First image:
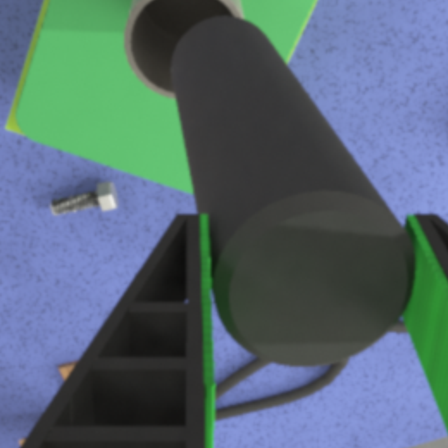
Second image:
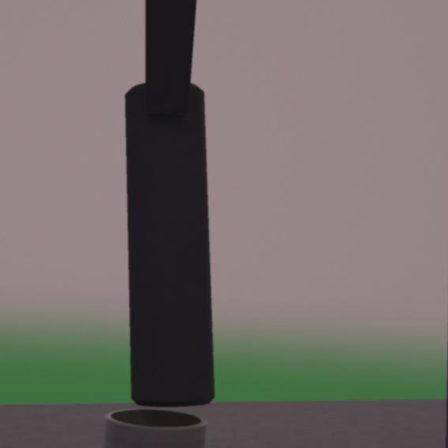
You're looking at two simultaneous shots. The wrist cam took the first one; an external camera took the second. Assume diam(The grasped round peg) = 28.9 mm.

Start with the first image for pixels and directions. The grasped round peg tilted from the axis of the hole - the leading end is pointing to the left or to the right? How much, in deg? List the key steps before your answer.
Leading end at (223, 66)
50 mm back along its center line: (250, 132)
If it were straight, that would be at (232, 147)
The difference has a component of 19.1 px to the right
At about 4.69 px/mm, that's 19.1 / 4.69 = 4.1 mm
Its back end leans asin(4.1 / 50) = 5° that way, so its leading end points to the left
So: 5° left
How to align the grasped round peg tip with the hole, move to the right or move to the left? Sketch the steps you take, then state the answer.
Leading end at (223, 66), hole at (185, 43)
Gap along the axis ≈ 3.3 mm
Pushed straight in, it lands at (222, 62)
Its miss has a component of 35.6 px to the right
Scale that way ≈ 3.62 px/mm
Offset = 35.6 / 3.62 = 9.8 mm
So: left
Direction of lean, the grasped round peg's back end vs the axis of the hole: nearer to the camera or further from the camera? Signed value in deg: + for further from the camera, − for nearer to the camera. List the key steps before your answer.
Leading end at (223, 66)
50 mm back along its center line: (250, 132)
If it were straight, that would be at (232, 147)
The difference has a component of 14.3 px nearer to the camera
At about 4.21 px/mm, that's 14.3 / 4.21 = 3.4 mm
Its back end leans asin(3.4 / 50) = 4° that way, so its leading end points further from the camera
So: -4
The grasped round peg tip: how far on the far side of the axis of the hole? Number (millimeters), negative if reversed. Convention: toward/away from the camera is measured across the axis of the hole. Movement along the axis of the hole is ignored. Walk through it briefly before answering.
The first image: leading end at (223, 66), hole at (185, 43)
The second image: leading end at (173, 403), hole at (155, 417)
Let g be the gap along the axis, d the offset away from the first image's camera, and s the offset to the right in the first image
s ≈ 9.8 mm
In the first image it looks 6.2 mm out along the axis: 0.32 g + 0.95 d - 0.07 s = 6.2
In the second image it looks 5.0 mm out along the axis: 0.98 g + 0.01 d + 0.18 s = 5.0
Solving: g = 3.2 mm, d = 6.2 mm
So: 6.2
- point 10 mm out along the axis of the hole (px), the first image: (185, 55)
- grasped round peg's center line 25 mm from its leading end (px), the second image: (171, 330)
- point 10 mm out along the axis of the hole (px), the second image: (157, 387)
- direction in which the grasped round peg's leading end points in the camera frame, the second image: [0.02, 0.99, -0.16]
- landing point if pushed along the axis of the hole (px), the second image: (172, 413)
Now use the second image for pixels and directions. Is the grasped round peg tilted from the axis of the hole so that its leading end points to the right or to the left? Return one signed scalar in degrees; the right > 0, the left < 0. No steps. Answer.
4
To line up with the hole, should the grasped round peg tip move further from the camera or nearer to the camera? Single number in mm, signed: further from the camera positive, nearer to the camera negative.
-10.1
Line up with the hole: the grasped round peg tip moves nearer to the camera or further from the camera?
nearer
